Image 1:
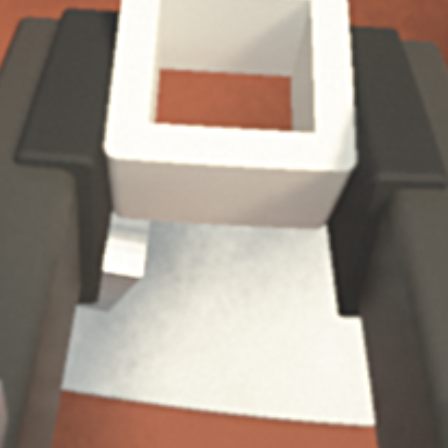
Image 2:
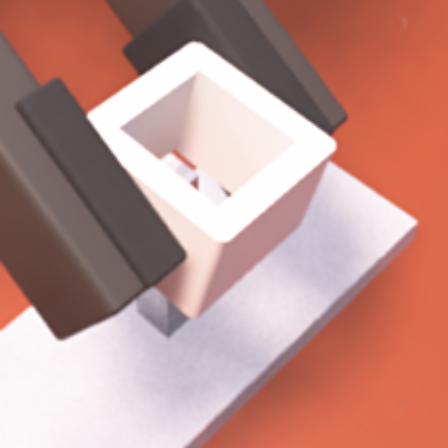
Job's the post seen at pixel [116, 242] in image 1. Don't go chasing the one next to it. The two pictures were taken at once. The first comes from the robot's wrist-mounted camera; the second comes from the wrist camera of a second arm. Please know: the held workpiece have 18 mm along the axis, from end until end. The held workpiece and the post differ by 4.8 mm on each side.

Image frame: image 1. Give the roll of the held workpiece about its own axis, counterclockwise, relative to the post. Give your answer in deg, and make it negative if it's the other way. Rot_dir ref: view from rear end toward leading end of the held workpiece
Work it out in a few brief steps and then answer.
Across its leading end, its midline runs from [122, 124] to [323, 136]
Matched to the post, that would run from [123, 119] to [323, 141]
So it's rolled about 3° counterclockwise
Answer: 3
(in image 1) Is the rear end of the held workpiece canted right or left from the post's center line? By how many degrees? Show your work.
Leading end at [223, 131]
10 mm back along its center line: [229, 92]
If it were straight, that would be at [243, 103]
The difference has a component of 13.1 px left
At about 8.25 px/mm, that's 13.1 / 8.25 = 1.6 mm
Its rear end leans asin(1.6 / 10) = 9° that way, so its leading end points right
Answer: Left, 9°
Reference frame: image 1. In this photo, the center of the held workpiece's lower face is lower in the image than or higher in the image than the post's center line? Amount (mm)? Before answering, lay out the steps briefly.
Leading end at [223, 131], post at [116, 242]
Gap along the axis ≈ 12.6 mm
Pushed straight on, it lands at [202, 160]
Its miss has a component of 86.5 px toward the top of the picture
Scale that way ≈ 6.96 px/mm
Offset = 86.5 / 6.96 = 12.4 mm
Answer: Higher, 12.4 mm
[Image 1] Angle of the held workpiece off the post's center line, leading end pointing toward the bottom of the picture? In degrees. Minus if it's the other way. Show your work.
Leading end at [223, 131]
10 mm back along its center line: [229, 92]
If it were straight, that would be at [243, 103]
The difference has a component of 10.9 px toward the top of the picture
At about 7.91 px/mm, that's 10.9 / 7.91 = 1.4 mm
Its rear end leans asin(1.4 / 10) = 8° that way, so its leading end points toward the bottom of the picture
Answer: 8
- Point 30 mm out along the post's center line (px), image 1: [150, 184]
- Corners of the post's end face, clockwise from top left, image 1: [91, 208], [150, 219], [141, 276], [81, 266]
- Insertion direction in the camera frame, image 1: [-0.17, 0.45, 0.88]
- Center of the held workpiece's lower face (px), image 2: [182, 215]
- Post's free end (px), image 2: [163, 175]
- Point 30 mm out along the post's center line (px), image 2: [160, 47]
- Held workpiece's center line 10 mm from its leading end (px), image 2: [196, 171]
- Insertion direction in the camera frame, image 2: [0.07, 0.67, 0.74]
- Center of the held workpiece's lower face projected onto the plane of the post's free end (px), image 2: [182, 263]
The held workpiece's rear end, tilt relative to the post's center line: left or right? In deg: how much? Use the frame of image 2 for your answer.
Right, 12°
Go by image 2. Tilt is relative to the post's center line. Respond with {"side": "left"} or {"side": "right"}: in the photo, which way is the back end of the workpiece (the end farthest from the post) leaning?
{"side": "right"}
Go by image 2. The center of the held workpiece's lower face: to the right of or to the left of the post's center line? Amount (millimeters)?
Right, 2.7 mm
